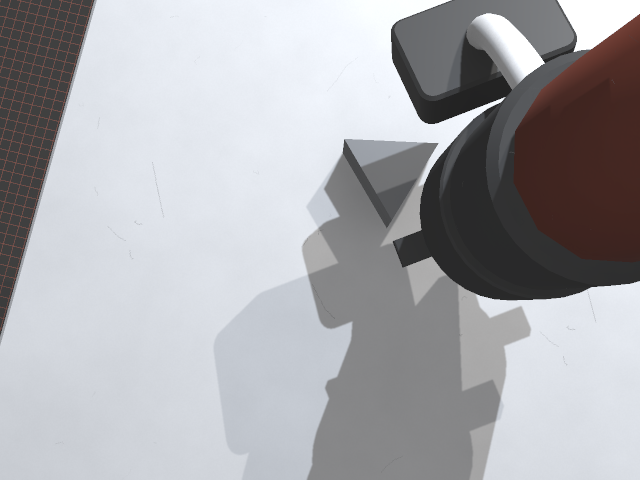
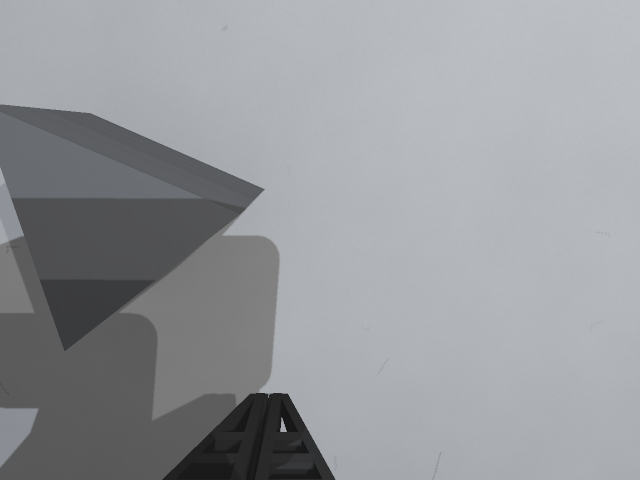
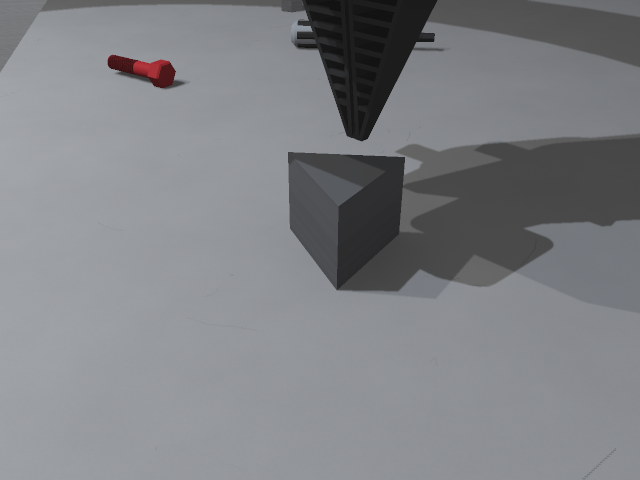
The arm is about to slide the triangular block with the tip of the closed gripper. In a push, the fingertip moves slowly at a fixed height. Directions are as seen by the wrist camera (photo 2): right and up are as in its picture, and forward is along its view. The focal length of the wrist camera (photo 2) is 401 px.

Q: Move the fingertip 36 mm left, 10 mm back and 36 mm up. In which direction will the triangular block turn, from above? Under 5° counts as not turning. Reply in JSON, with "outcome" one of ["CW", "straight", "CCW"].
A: {"outcome": "CW"}
